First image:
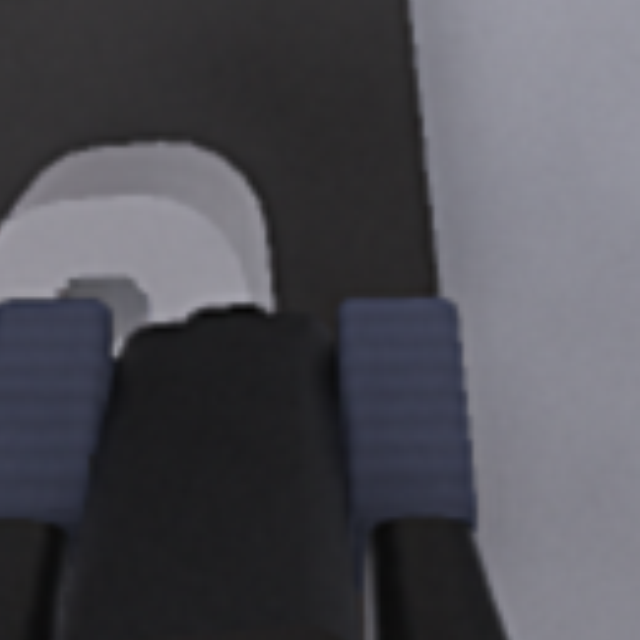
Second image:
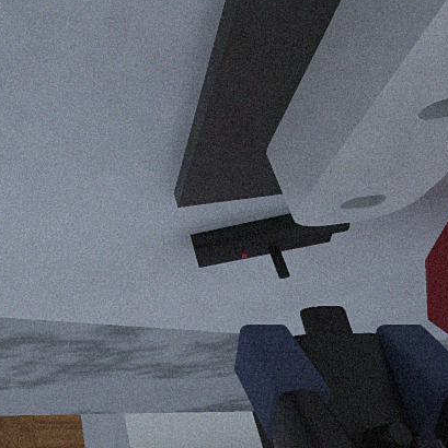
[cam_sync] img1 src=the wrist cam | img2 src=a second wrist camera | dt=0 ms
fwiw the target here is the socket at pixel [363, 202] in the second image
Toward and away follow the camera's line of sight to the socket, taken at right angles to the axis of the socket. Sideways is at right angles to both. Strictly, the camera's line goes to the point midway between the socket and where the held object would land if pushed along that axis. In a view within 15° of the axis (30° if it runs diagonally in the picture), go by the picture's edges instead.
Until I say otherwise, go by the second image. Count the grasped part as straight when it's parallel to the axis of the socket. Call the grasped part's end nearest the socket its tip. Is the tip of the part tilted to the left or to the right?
The tip is tilted to the right.
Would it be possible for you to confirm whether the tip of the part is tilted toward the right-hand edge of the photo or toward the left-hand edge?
It is tilted toward the right-hand edge.
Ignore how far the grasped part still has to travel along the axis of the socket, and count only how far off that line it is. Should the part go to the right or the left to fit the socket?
It should go to the right.
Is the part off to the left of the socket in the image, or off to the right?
It's off to the left.
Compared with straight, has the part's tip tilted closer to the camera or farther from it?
Farther from the camera.
